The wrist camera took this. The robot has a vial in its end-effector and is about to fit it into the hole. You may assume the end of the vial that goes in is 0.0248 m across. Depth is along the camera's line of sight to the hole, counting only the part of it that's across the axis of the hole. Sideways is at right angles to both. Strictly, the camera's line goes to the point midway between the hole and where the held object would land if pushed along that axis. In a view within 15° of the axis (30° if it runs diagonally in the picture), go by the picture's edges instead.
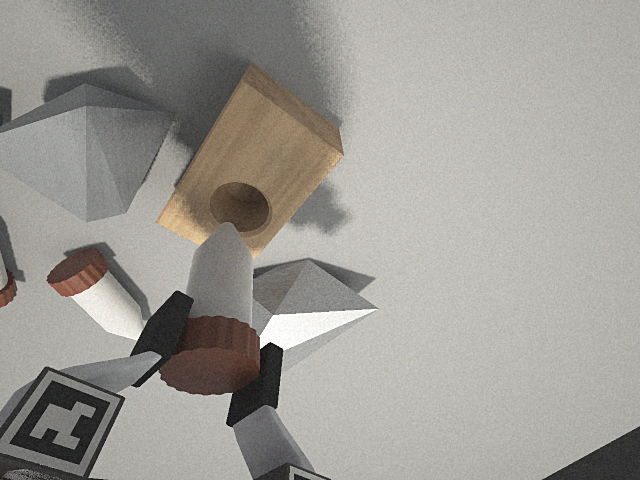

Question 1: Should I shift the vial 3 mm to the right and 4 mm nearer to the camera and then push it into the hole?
No. Swing the vial's tail end 7 degrees to the left and 3 degrees nearer to the camera, pivoting on its tip. Then make that move, and guide it straight in.
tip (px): (227, 226)
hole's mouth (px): (238, 210)
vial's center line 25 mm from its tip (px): (223, 265)
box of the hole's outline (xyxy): [208, 184, 268, 234]
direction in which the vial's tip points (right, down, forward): [-0.11, -0.67, 0.73]
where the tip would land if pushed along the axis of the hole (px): (231, 216)
